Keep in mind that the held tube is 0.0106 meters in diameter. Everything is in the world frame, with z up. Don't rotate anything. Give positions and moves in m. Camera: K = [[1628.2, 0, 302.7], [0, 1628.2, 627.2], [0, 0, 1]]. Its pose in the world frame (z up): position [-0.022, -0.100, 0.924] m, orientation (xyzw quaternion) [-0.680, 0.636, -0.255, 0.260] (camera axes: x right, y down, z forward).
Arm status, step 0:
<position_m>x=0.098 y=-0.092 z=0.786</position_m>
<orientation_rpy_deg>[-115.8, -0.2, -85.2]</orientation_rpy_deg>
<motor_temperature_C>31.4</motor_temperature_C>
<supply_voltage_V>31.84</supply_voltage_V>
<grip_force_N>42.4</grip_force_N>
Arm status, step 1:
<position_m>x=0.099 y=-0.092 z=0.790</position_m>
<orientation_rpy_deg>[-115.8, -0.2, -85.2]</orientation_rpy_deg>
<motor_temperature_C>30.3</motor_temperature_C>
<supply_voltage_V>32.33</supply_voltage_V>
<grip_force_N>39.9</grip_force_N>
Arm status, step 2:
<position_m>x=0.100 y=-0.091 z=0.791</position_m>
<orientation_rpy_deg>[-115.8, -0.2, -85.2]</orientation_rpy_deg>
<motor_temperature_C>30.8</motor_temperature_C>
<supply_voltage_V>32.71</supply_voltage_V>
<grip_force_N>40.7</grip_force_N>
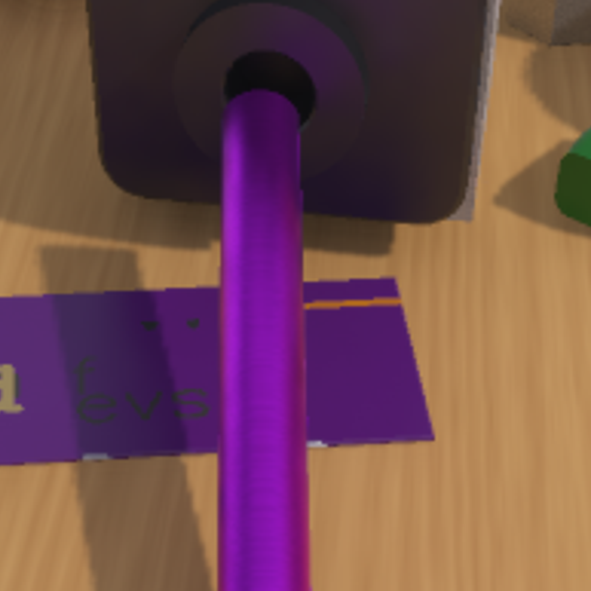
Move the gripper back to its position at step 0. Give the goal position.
x=0.098 y=-0.092 z=0.786

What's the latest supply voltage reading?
32.71 V
